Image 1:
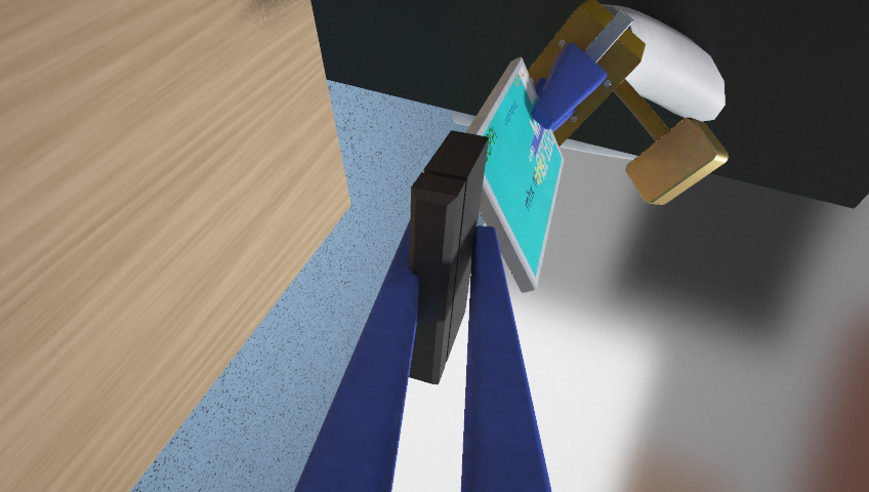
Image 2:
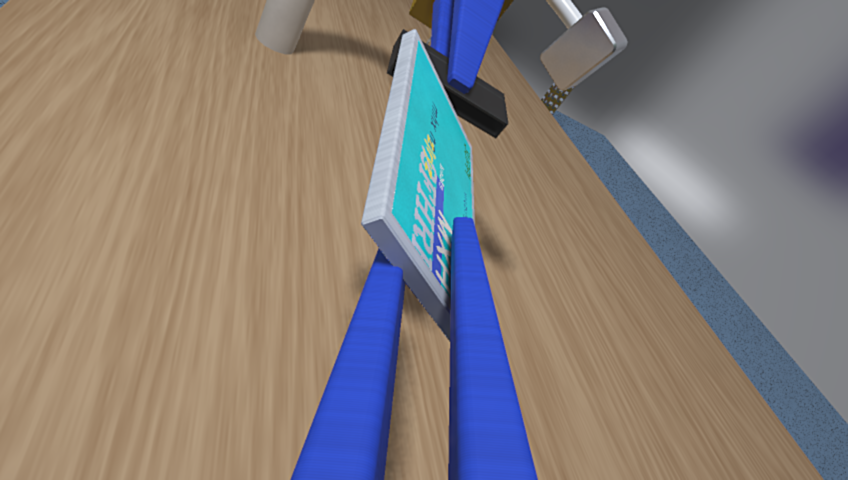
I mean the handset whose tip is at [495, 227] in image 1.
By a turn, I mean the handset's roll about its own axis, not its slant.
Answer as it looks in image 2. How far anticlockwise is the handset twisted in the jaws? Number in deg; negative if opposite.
28

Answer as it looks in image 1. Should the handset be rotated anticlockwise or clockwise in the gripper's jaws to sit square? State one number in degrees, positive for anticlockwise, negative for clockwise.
28

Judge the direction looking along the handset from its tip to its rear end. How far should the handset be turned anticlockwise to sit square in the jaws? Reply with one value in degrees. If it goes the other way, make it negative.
28

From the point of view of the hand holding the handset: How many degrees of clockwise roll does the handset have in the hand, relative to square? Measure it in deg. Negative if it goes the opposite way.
-28
